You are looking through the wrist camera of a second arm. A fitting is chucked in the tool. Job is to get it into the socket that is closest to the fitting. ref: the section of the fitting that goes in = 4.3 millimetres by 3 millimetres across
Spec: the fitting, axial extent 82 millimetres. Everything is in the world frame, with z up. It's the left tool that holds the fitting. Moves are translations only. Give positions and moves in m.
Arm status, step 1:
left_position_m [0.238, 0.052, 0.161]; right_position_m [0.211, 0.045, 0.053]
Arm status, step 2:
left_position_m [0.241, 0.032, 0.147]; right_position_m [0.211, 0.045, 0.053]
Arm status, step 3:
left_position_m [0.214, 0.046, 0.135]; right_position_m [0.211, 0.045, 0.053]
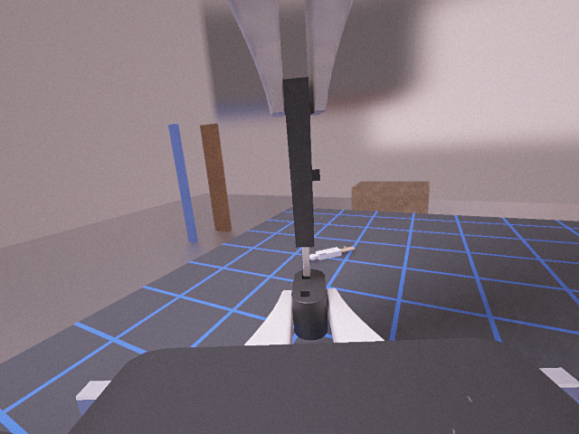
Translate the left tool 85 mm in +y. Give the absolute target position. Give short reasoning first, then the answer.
Now at [0.214, 0.046, 0.135]
Move by [0.000, 0.085, 0.000]
x: 0.214 + 0.000 = 0.214
y: 0.046 + 0.085 = 0.131
z: 0.135 + 0.000 = 0.135
=> [0.214, 0.131, 0.135]
